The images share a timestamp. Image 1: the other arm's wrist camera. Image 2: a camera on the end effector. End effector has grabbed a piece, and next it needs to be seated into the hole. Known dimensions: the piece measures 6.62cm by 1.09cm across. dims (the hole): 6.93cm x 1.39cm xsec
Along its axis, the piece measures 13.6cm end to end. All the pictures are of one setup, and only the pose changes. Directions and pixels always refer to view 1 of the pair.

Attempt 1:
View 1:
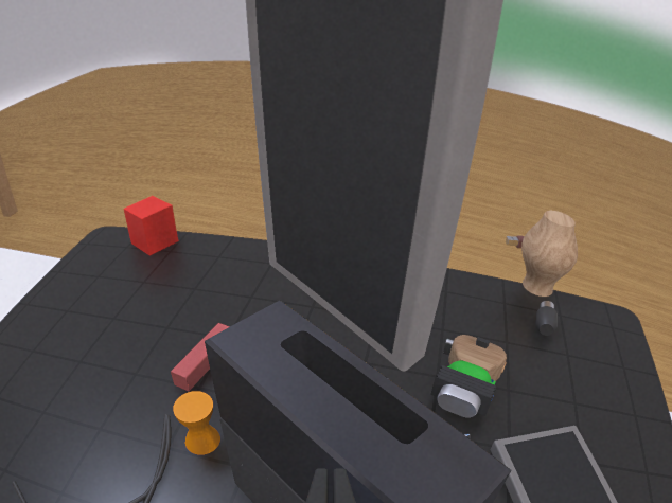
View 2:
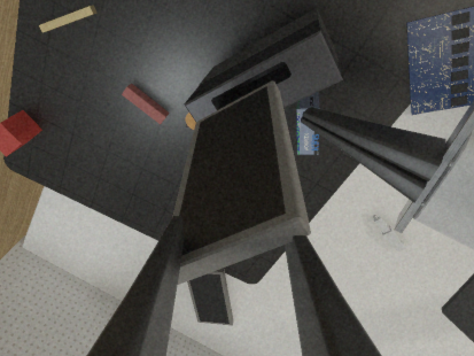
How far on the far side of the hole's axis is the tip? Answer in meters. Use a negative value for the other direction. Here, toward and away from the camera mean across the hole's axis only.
0.0038

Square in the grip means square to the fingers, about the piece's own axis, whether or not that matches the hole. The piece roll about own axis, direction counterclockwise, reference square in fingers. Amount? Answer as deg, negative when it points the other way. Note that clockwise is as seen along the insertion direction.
31

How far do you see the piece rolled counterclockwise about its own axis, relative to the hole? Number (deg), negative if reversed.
0
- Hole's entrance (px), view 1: (349, 381)

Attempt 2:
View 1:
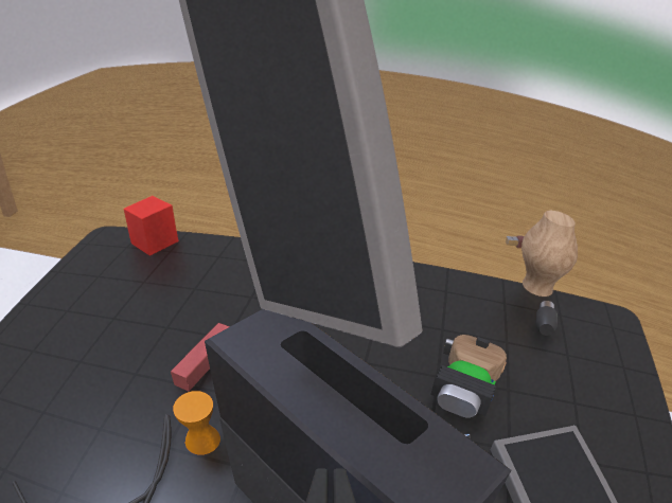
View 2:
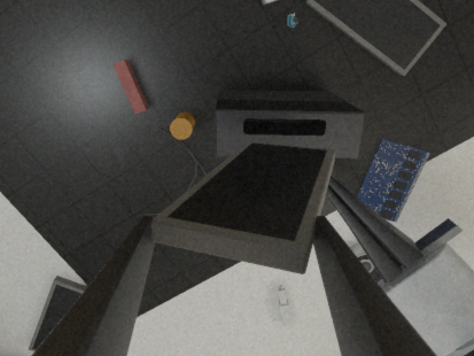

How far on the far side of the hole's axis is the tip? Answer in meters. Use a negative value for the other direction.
-0.0066

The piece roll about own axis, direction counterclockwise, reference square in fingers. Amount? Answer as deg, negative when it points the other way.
0

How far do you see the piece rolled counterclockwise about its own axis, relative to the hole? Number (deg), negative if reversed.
1
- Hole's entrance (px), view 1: (349, 381)

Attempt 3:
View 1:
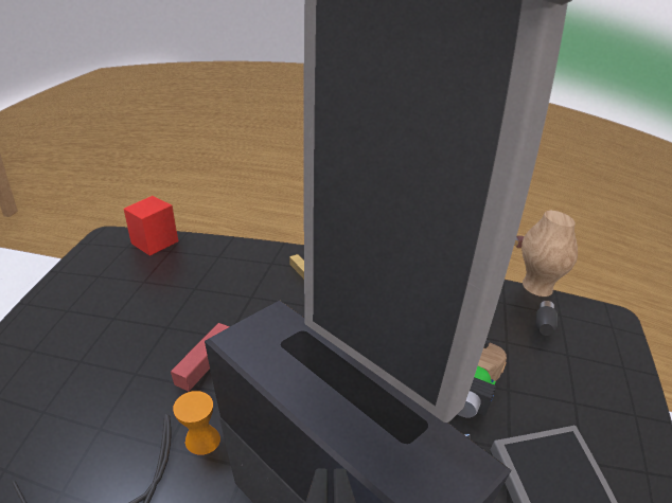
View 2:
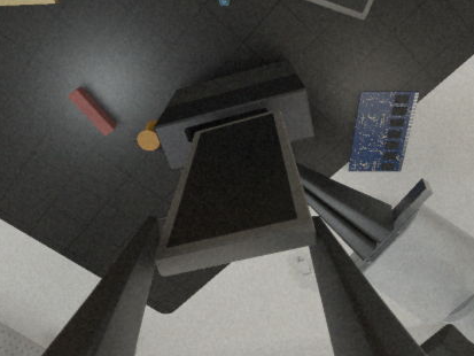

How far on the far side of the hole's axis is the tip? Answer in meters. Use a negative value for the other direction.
-0.0049

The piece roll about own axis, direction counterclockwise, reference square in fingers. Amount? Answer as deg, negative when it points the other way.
17

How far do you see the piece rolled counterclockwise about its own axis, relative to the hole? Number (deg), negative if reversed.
1
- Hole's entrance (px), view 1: (349, 381)

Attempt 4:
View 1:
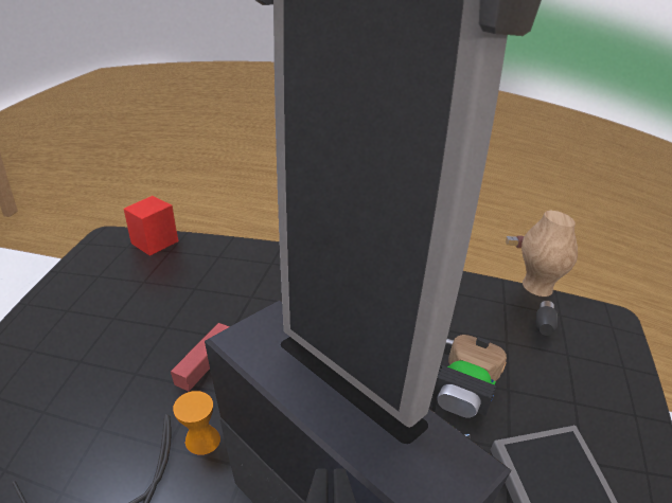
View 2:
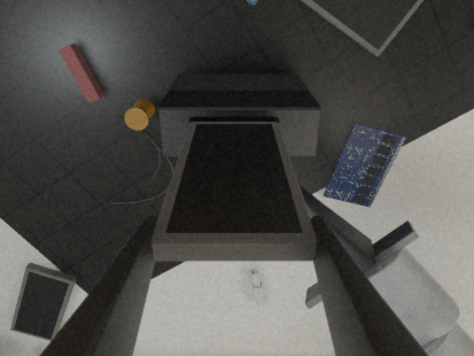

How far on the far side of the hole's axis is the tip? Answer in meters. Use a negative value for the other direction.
0.0000

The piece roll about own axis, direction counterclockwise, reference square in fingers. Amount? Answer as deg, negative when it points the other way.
0

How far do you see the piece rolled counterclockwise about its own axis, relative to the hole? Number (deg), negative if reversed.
0
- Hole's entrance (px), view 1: (349, 381)

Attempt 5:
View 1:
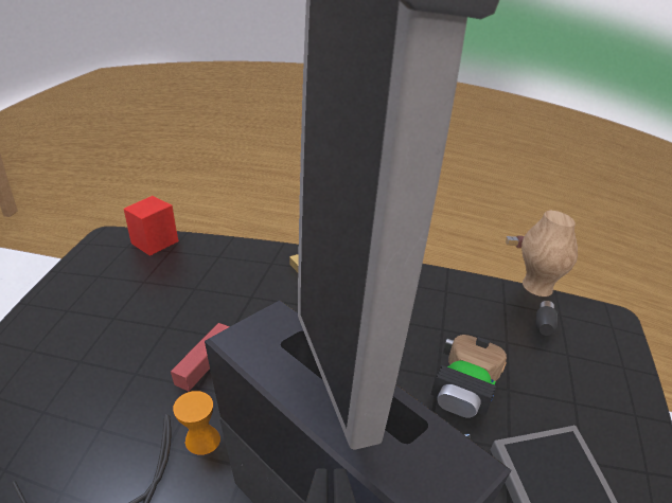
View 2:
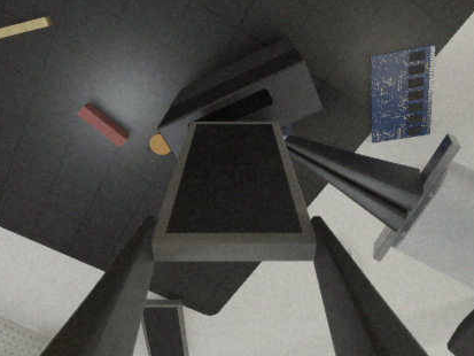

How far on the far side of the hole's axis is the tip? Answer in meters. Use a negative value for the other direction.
-0.0064

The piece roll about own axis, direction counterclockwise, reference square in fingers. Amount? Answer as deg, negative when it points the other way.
0

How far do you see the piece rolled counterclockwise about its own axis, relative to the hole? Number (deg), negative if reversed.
-26
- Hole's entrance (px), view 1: (349, 381)

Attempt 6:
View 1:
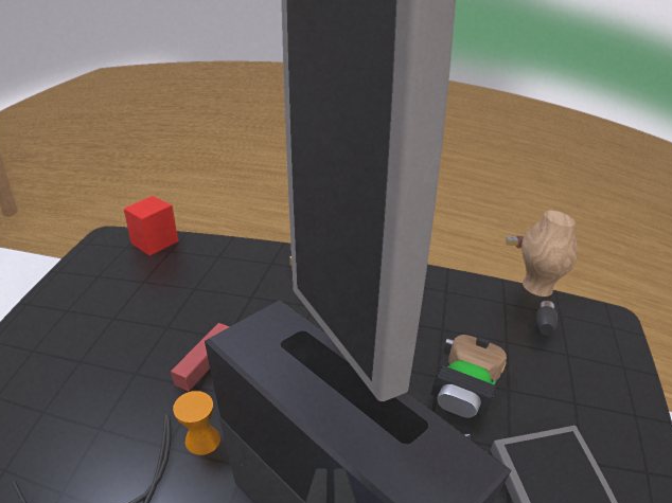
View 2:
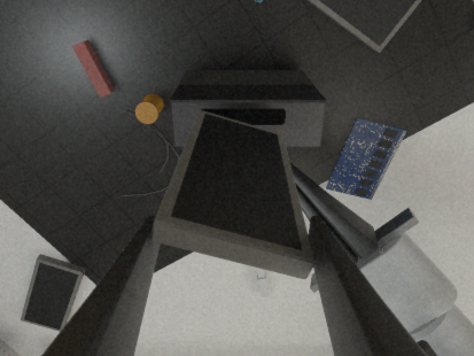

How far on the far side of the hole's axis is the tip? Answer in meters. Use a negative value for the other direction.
0.0010

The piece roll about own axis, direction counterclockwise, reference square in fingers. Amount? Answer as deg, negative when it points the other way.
-17

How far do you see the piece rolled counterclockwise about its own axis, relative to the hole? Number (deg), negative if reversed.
-17
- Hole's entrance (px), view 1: (349, 381)
